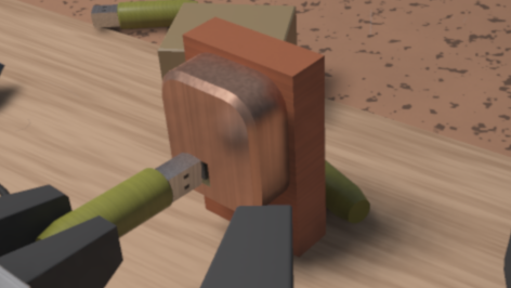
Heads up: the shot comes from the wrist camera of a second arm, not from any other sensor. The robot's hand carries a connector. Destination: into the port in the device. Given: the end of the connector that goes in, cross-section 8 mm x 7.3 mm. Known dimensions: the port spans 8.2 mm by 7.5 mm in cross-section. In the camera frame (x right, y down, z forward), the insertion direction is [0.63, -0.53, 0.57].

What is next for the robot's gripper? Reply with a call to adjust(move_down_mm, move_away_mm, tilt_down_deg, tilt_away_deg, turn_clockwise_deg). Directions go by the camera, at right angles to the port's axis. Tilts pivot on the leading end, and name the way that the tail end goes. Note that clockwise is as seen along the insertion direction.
adjust(2.2, 10.0, 3, 0, -4)
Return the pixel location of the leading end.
(192, 166)
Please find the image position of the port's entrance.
(199, 171)
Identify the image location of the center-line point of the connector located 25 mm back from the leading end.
(120, 210)
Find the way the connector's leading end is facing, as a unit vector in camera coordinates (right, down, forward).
[0.65, -0.49, 0.58]
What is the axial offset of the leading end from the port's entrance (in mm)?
7.4 mm
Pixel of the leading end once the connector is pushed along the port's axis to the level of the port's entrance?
(211, 153)
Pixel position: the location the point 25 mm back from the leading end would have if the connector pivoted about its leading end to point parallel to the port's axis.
(122, 213)
